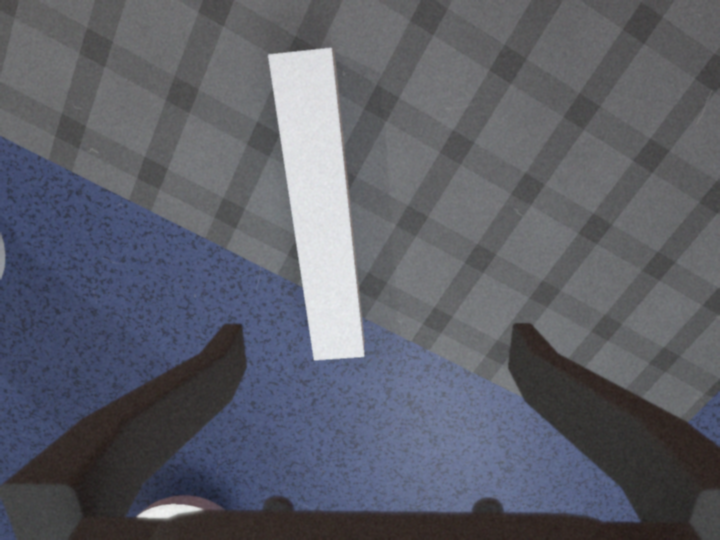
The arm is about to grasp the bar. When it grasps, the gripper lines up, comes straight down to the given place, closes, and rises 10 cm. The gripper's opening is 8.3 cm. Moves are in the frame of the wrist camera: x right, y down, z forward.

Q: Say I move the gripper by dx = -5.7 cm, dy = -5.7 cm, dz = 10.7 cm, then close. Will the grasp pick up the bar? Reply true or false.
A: false

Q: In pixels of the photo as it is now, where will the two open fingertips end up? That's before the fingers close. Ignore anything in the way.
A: (188, 209) and (341, 208)

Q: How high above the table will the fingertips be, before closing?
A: 0.7 cm

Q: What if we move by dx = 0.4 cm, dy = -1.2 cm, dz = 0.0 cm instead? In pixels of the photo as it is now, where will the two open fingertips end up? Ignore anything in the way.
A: (256, 308) and (521, 308)

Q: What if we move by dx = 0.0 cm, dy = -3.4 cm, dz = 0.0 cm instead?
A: (244, 239) and (510, 238)
